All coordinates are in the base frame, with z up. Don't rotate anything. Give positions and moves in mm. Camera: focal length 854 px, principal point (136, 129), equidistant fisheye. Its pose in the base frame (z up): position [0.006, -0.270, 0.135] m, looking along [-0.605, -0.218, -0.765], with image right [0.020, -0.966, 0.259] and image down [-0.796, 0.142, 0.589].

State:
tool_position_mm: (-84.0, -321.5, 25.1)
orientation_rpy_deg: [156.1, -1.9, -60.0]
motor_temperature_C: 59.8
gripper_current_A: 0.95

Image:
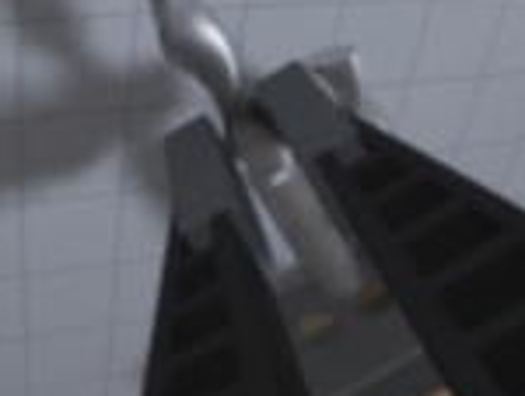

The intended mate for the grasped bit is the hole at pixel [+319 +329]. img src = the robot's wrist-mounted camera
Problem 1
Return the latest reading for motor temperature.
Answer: 59.8 C
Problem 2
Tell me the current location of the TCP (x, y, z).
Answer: (-84.0, -321.5, 25.1)
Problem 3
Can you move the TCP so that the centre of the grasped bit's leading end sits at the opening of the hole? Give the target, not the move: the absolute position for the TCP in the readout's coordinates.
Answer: (-105.3, -322.3, 21.4)
